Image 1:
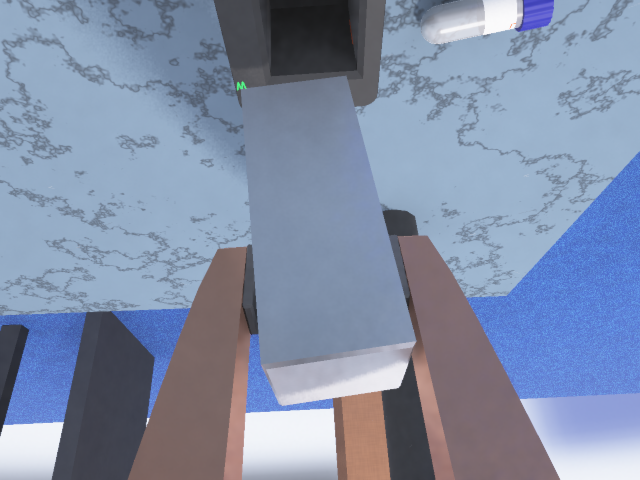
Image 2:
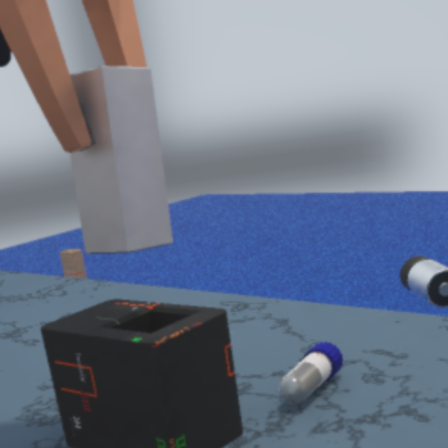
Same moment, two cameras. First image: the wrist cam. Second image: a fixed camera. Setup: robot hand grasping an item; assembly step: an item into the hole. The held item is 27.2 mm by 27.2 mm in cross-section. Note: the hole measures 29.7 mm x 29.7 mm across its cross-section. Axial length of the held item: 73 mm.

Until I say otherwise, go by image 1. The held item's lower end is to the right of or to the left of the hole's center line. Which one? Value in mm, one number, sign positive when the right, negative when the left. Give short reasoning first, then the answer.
Tip at (297, 120), hole at (311, 39)
Gap along the axis ≈ 33.8 mm
Pushed straight in, it lands at (294, 42)
Its miss has a component of 17.5 px to the left
Scale that way ≈ 3.17 px/mm
Offset = 17.5 / 3.17 = 5.5 mm
Final answer: -5.5

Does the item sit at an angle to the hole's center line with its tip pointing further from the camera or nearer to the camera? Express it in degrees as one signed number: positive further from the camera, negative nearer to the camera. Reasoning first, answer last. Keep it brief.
Tip at (297, 120)
50 mm back along its center line: (323, 275)
If it were straight, that would be at (304, 282)
The difference has a component of 4.3 px nearer to the camera
At about 1.93 px/mm, that's 4.3 / 1.93 = 2.2 mm
Its back end leans asin(2.2 / 50) = 3° that way, so its tip points further from the camera
Final answer: +3

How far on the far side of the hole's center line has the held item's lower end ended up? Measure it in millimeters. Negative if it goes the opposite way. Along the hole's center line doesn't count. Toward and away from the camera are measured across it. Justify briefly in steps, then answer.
Image 1: tip at (297, 120), hole at (311, 39)
Image 2: tip at (129, 249), hole at (150, 318)
Let g be the gap along the axis, d the offset away from image 1's camera, and s the offset to the right in image 1
s ≈ -5.5 mm
In image 1 it looks 20.5 mm out along the axis: 0.6 g + 0.8 d + 0.02 s = 20.5
In image 2 it looks 31.4 mm out along the axis: 0.96 g - 0.2 d + 0.18 s = 31.4
Solving: g = 33.8 mm, d = 0.4 mm
Final answer: +0.4
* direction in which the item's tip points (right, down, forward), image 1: [-0.14, -0.83, 0.54]
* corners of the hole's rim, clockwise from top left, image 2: (104, 325), (149, 307), (195, 311), (151, 331)
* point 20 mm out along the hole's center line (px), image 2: (142, 276)
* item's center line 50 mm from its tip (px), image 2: (112, 130)
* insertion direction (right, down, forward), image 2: [0.13, 0.93, 0.34]
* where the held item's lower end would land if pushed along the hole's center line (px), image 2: (142, 322)
